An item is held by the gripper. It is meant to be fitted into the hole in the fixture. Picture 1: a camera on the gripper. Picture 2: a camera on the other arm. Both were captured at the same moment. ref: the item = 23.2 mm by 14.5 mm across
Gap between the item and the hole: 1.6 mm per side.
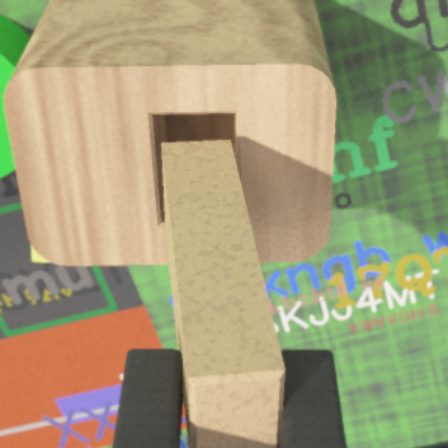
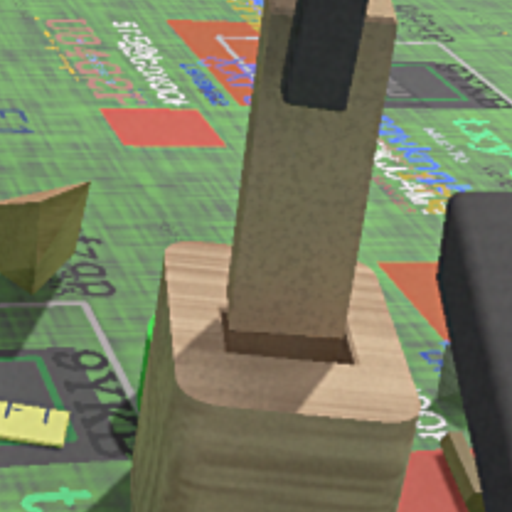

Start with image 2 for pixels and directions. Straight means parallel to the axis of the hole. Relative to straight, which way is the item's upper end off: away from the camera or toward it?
Its upper end is off toward the camera.

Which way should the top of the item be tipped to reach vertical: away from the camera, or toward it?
away

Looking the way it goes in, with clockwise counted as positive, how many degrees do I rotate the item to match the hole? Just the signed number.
-1.6

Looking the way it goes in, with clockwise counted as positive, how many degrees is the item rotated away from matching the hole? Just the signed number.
+1.6

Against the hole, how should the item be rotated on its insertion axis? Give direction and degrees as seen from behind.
Anticlockwise 1.6°

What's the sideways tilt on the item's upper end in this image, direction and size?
Left, 1.7°

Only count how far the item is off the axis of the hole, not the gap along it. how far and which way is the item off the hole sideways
1.4 mm left
